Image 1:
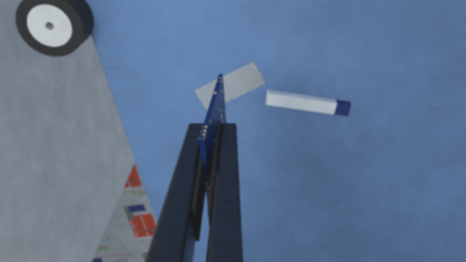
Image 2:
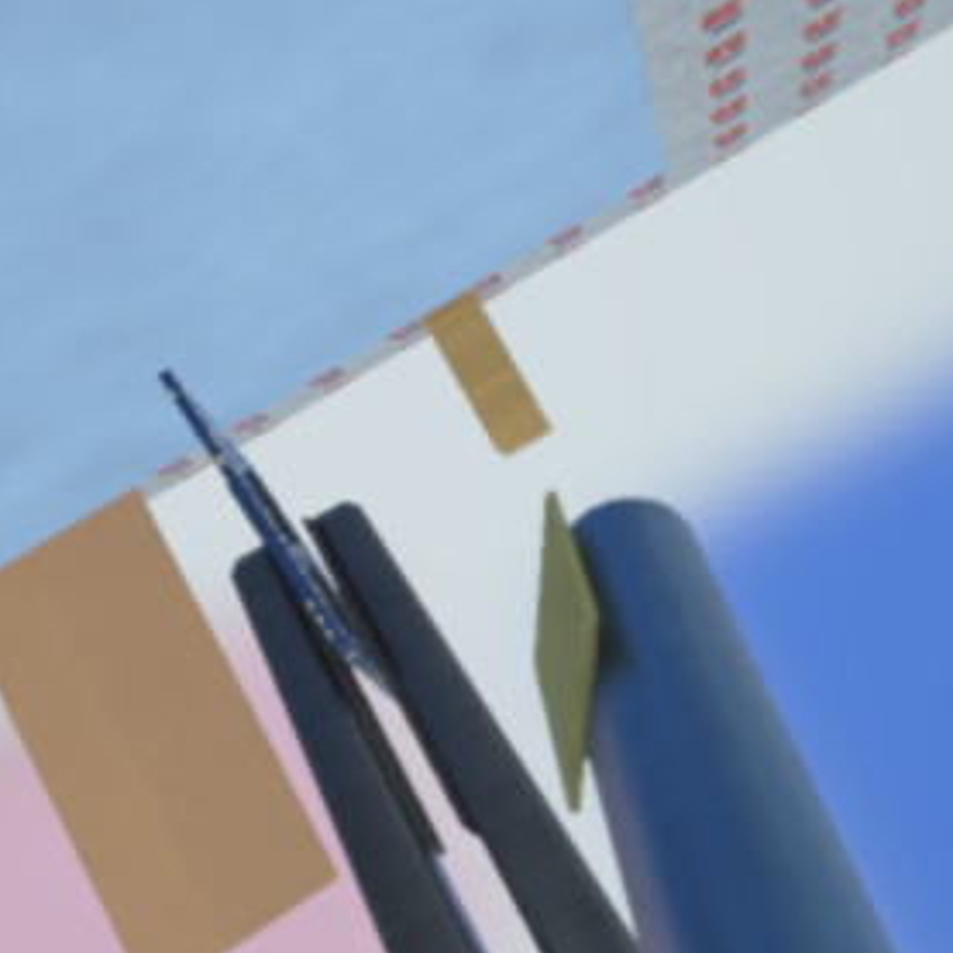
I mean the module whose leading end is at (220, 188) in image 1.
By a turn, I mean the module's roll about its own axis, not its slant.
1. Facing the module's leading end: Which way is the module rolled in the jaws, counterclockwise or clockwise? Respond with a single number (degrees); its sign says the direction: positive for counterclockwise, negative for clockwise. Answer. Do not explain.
+5.7
